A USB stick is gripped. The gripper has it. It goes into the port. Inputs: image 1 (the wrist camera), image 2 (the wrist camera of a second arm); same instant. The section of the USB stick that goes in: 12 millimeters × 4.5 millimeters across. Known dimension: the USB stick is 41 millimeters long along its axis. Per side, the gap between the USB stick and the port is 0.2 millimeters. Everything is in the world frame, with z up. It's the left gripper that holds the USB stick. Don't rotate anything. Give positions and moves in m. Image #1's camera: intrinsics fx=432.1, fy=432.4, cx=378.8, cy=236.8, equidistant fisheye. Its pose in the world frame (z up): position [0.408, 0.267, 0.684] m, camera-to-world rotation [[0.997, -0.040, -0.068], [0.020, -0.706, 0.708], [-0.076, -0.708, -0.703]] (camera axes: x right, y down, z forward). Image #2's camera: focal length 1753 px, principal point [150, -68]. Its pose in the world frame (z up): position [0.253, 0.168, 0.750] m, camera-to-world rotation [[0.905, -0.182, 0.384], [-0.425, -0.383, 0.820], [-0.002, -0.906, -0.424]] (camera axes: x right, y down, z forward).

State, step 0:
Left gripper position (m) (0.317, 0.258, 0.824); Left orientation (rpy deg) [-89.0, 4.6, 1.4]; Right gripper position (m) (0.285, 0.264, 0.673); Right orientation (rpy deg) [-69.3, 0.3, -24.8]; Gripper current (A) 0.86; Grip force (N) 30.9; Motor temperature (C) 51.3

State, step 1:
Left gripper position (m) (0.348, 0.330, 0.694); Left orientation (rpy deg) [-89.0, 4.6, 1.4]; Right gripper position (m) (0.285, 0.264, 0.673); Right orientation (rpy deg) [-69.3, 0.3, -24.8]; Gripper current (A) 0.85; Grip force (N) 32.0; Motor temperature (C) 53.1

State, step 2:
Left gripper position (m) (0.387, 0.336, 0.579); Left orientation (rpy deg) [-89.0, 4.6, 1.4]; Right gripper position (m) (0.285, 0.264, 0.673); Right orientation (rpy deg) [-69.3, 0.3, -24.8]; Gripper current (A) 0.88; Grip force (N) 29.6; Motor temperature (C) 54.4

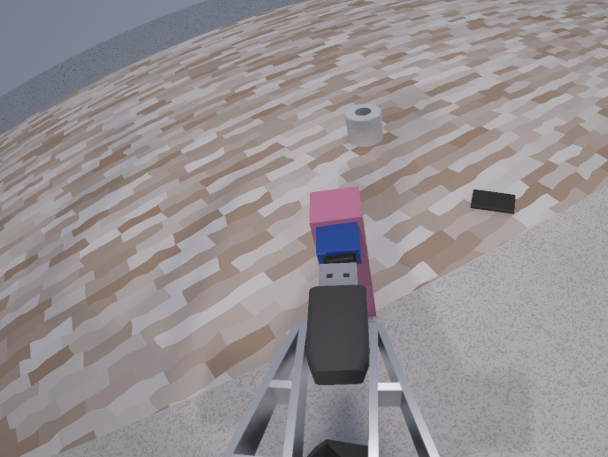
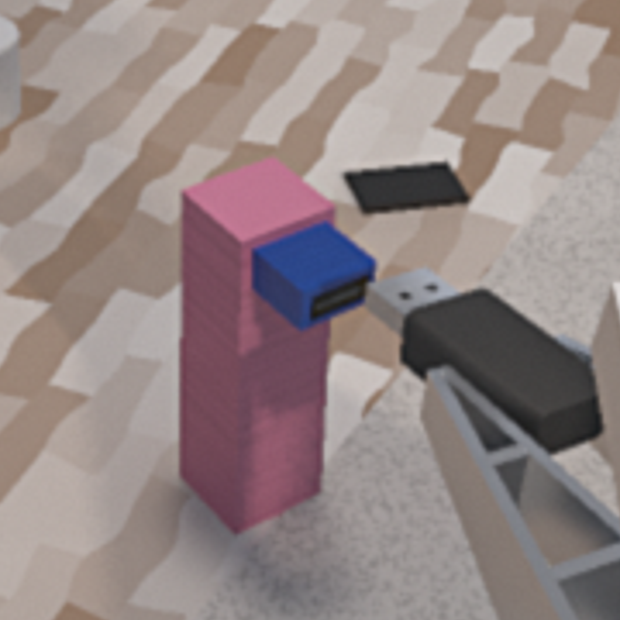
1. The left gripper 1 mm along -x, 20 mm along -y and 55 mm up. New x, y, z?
(0.386, 0.316, 0.634)

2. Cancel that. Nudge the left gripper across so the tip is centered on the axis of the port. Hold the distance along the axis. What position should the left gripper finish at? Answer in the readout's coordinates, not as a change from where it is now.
(0.387, 0.336, 0.569)
